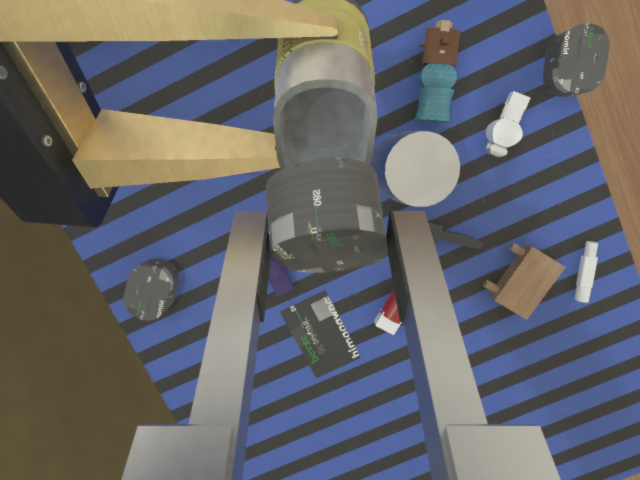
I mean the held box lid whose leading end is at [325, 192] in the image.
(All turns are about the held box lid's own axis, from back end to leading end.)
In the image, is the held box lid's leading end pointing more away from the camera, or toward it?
away

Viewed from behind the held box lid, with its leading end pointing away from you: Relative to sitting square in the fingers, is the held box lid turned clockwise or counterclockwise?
counterclockwise

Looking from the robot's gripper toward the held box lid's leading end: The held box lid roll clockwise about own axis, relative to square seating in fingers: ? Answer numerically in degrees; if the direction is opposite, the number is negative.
-11.5
